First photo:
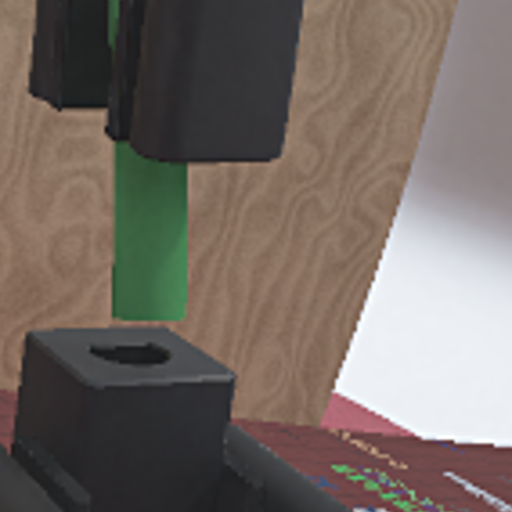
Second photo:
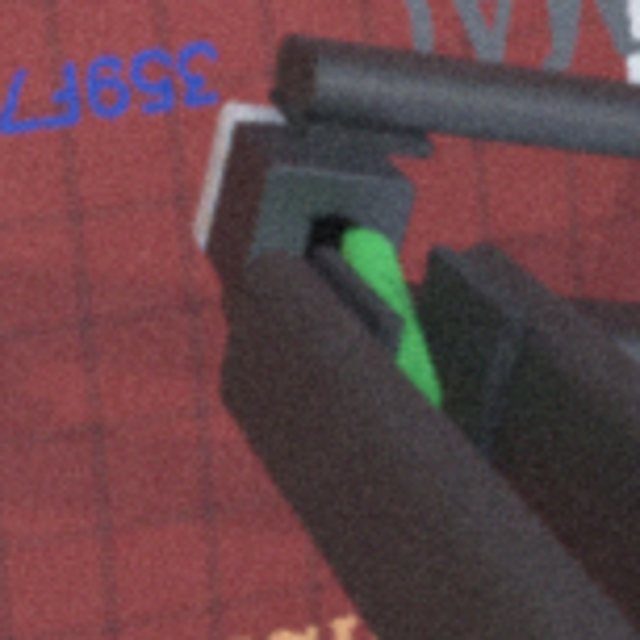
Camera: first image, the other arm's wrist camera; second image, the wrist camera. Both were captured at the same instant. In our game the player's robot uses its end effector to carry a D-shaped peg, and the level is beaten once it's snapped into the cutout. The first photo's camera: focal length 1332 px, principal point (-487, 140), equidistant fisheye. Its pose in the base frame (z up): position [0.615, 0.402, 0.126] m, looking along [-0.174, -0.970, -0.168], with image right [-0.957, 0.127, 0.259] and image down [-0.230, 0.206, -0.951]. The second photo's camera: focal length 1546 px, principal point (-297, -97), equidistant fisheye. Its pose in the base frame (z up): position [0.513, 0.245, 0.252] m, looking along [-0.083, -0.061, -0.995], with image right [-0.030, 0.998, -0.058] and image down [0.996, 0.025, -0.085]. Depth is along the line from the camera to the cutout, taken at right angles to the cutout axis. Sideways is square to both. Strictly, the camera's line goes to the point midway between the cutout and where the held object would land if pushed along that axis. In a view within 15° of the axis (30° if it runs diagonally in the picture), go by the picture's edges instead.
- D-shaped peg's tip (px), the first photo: (148, 317)
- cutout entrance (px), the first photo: (129, 351)
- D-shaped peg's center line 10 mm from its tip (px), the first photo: (150, 210)
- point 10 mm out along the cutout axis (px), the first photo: (141, 249)
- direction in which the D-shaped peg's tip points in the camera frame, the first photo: [-0.01, 1.00, -0.04]
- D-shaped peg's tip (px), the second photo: (360, 265)
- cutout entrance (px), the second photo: (327, 251)
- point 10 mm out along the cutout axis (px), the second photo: (355, 290)
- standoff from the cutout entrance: 4.0 mm
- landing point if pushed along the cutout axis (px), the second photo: (348, 250)
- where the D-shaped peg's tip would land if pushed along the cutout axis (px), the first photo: (143, 358)

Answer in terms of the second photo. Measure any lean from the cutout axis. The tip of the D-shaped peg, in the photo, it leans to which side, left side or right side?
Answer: right

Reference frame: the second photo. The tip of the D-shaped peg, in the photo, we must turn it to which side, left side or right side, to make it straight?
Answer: left

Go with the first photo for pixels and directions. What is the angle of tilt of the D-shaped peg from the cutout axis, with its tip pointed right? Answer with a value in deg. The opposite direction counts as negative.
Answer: 6

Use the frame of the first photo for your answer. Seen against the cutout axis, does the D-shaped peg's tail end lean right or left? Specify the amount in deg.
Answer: 6 deg left
